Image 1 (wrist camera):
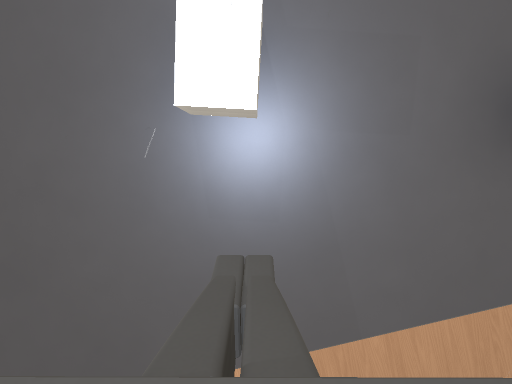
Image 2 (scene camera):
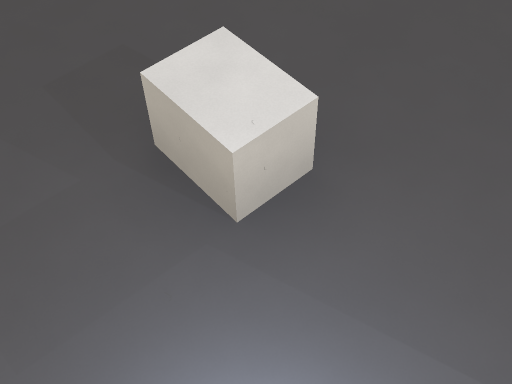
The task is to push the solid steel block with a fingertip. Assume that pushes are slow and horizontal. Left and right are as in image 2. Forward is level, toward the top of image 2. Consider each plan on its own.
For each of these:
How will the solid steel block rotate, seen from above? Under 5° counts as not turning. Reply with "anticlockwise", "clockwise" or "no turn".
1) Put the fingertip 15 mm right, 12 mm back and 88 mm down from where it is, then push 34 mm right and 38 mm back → anticlockwise
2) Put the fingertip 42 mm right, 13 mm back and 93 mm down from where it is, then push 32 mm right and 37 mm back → no turn
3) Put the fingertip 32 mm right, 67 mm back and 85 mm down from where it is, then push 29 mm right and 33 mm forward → clockwise
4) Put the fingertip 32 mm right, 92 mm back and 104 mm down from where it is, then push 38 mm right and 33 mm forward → no turn
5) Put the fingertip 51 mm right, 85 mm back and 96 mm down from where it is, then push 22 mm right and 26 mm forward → no turn
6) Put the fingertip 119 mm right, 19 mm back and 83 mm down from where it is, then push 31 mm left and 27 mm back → no turn
